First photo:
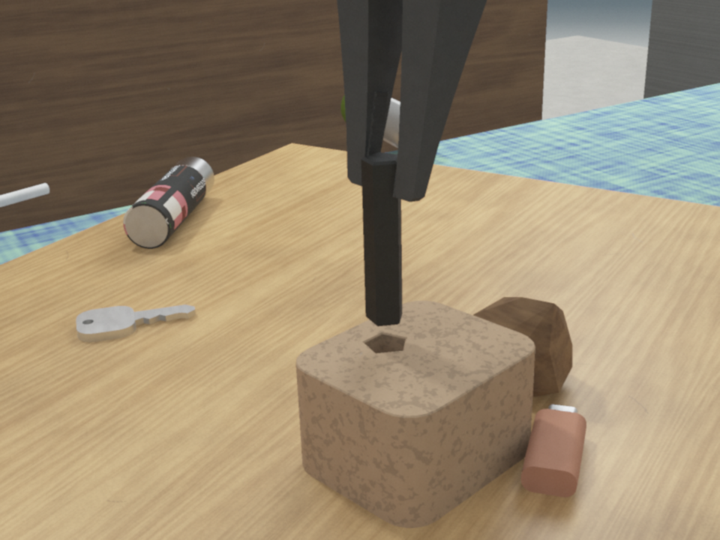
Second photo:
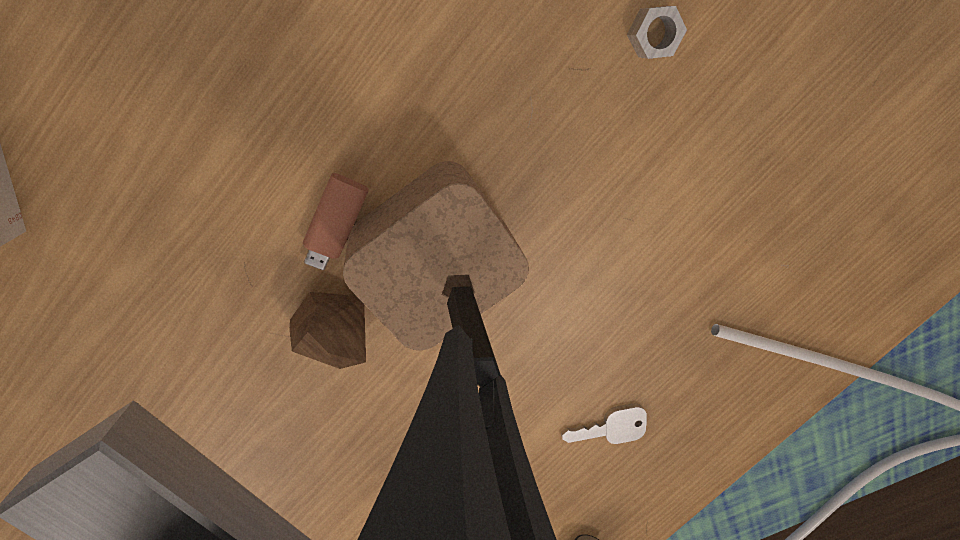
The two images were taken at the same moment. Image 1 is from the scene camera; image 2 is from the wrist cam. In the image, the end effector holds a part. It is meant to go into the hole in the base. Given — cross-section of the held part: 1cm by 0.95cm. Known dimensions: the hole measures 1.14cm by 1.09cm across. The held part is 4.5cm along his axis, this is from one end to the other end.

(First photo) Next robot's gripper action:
It's lined up and straight, so slide it straight in.
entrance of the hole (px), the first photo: (386, 342)
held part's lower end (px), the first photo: (385, 319)
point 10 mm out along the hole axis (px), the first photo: (385, 309)
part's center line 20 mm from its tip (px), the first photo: (383, 249)
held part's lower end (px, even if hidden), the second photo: (461, 297)
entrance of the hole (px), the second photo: (458, 288)
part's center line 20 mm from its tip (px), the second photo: (469, 326)
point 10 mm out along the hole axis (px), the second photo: (462, 301)
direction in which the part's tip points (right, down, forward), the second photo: [-0.16, -0.40, 0.90]
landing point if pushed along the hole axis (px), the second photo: (458, 288)
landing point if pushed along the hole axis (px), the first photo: (385, 343)
